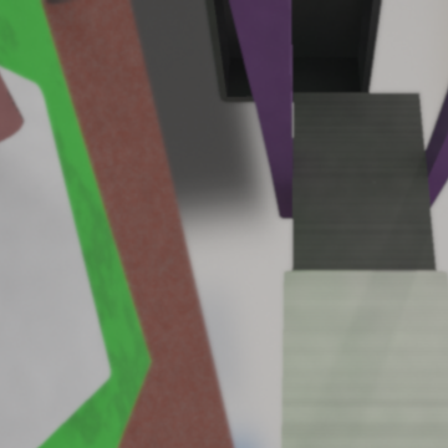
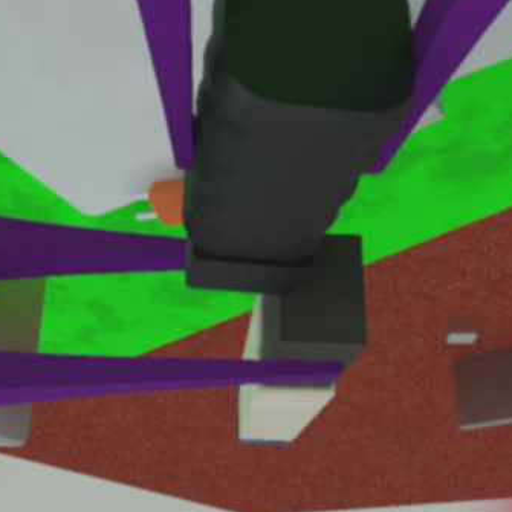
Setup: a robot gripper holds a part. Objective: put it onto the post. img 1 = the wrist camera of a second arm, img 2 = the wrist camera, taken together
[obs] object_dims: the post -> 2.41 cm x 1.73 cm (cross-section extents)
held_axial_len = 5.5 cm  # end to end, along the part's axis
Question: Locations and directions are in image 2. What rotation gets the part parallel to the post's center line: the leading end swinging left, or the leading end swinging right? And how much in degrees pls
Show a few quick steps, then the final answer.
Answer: Leading end at x=240, y=227
50 mm back along its center line: x=309, y=53
If it were straight, that would be at x=262, y=53
The difference has a component of 45.2 px right
At about 7.47 px/mm, that's 45.2 / 7.47 = 6.1 mm
Its tail end leans asin(6.1 / 50) = 7° that way, so its leading end points left
Answer: right, 7 degrees
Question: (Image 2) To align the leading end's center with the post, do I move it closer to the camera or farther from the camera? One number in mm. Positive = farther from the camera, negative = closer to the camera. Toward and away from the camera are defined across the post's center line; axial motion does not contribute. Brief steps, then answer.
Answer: Image 2: leading end at x=240, y=227, post at x=321, y=286
Image 1: leading end at x=293, y=47, post at x=351, y=126
Let g be the gap along the axis, d the offset away from image 2's camera, and s the offset to the right in image 2
s ≈ -19.4 mm
In image 2 it looks 4.1 mm out along the axis: 0.41 g + 0.9 d + 0.16 s = 4.1
In image 1 it looks 13.6 mm out along the axis: 0.73 g - 0.08 d - 0.67 s = 13.6
Solving: g = 1.6 mm, d = 7.3 mm
Answer: -7.3
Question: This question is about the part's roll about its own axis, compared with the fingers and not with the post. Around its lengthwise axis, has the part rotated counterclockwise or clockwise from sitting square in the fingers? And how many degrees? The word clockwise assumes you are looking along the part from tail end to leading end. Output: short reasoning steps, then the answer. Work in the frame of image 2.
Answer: Across its leading end, its midline runs from x=186, y=223 to x=292, y=232
Square in the fingers, that would run from x=186, y=223 to x=292, y=232
So it's rolled about 0°
Answer: 0 degrees
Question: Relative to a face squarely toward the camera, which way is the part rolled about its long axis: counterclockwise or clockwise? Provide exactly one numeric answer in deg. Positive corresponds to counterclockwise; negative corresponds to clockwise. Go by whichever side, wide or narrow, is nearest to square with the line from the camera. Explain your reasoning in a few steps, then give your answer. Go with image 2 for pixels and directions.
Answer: Across its leading end, its midline runs from x=186, y=223 to x=292, y=232
Square to the camera, that would run from x=190, y=208 to x=290, y=247
So it's rolled about 19° counterclockwise
Answer: 19
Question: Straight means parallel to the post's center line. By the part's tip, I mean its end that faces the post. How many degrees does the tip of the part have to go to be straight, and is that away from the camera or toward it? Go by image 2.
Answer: 2°, away from the camera
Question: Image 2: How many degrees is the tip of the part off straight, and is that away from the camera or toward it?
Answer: 2°, toward the camera
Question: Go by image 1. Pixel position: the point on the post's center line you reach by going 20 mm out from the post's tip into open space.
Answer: x=349, y=53
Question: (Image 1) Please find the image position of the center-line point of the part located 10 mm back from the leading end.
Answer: x=293, y=13
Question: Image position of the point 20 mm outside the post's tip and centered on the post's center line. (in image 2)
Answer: x=342, y=243
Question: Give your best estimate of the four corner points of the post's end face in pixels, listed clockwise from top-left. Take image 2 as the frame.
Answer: x=279, y=232, x=361, y=234, x=367, y=344, x=279, y=341
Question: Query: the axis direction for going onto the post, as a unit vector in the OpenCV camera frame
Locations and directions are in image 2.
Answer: [0.01, 0.31, 0.95]
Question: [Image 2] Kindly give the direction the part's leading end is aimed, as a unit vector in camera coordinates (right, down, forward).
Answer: [-0.12, 0.32, 0.94]
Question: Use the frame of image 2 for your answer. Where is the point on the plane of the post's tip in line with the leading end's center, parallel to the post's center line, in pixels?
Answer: x=239, y=231
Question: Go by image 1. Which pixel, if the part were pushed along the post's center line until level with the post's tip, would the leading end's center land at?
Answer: x=293, y=54
